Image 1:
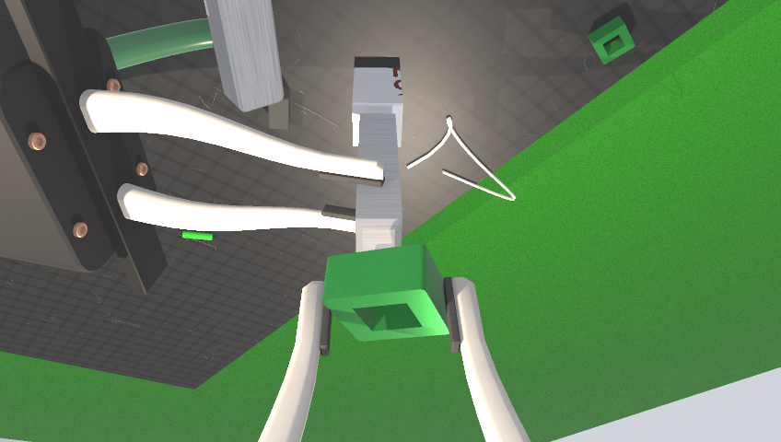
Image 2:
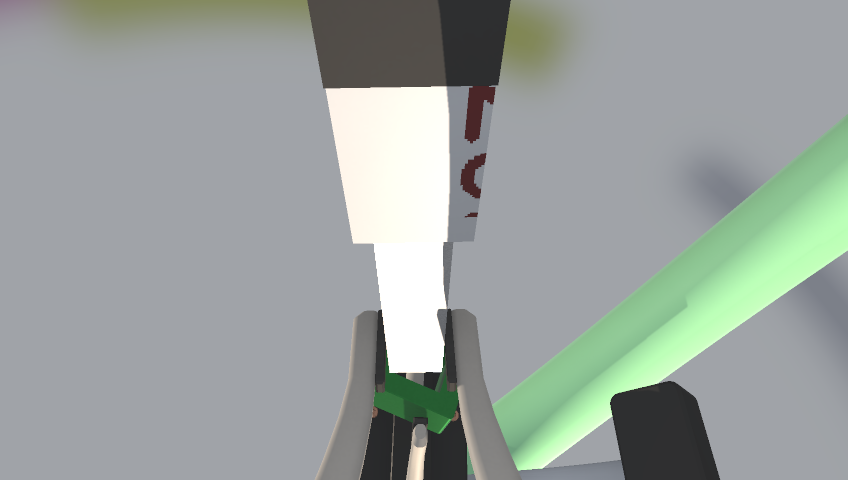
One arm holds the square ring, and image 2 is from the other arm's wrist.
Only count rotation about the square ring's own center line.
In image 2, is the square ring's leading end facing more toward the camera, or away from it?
Toward
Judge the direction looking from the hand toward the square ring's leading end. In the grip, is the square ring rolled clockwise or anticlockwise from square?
Anticlockwise
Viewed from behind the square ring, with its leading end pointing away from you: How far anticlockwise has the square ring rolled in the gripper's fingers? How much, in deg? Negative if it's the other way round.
18
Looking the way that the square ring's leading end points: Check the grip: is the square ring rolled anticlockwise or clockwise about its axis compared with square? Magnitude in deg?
Anticlockwise, 18°
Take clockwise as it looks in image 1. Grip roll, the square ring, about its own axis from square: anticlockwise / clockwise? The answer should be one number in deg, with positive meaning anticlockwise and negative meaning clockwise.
18
